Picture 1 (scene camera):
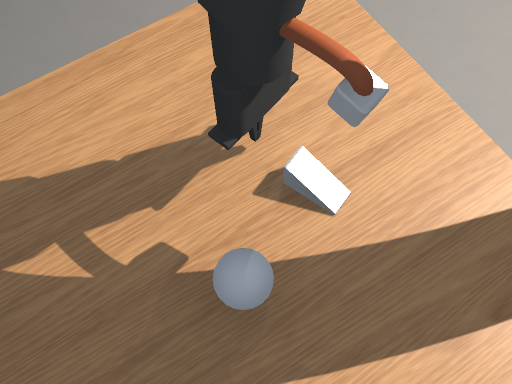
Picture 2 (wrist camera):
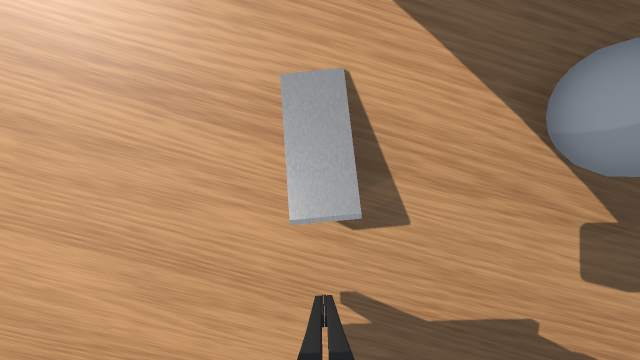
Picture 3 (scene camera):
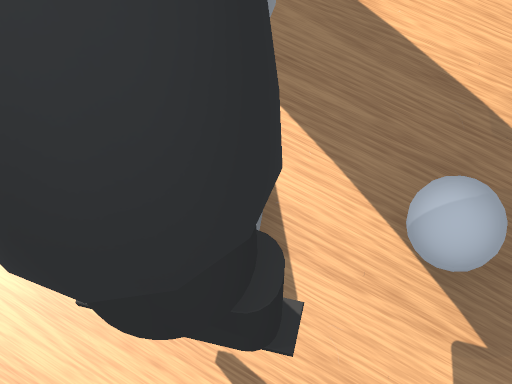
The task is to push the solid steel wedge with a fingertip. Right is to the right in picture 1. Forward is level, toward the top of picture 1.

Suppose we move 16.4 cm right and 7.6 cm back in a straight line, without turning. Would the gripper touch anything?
Yes.
